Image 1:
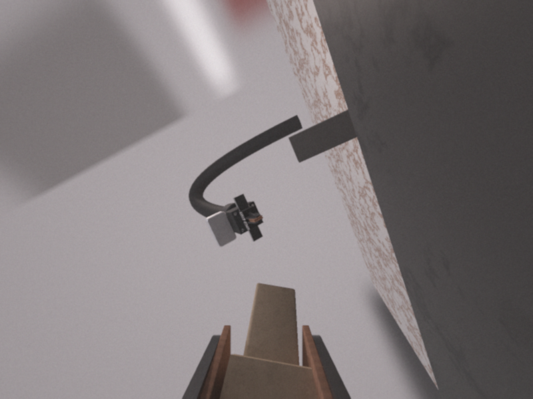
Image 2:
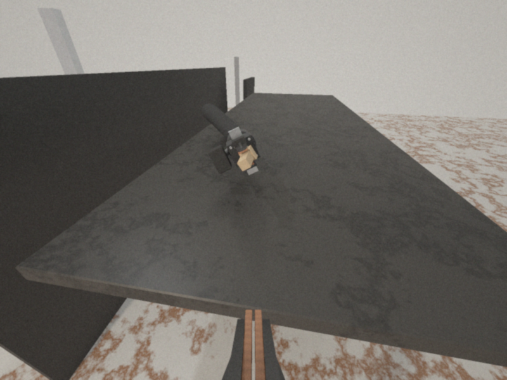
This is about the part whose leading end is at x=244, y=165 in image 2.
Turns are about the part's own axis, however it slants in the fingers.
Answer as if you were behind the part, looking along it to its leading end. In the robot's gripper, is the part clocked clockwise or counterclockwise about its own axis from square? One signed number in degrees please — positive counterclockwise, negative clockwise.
-7
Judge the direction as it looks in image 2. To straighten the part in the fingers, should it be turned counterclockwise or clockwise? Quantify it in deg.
Clockwise, 7 deg
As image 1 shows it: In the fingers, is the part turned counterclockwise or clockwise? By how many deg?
Clockwise, 7 deg
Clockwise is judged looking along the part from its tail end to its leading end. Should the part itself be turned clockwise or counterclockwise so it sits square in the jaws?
Counterclockwise
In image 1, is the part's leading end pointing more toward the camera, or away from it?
Away
